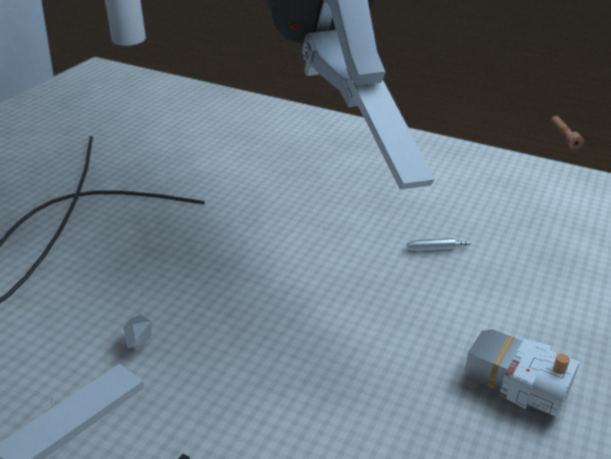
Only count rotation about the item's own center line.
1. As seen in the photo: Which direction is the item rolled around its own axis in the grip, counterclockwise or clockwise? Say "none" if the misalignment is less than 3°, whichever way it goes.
Clockwise
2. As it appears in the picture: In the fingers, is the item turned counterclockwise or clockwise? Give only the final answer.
Clockwise
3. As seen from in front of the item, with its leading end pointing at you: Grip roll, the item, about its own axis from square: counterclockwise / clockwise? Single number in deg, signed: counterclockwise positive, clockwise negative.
-7
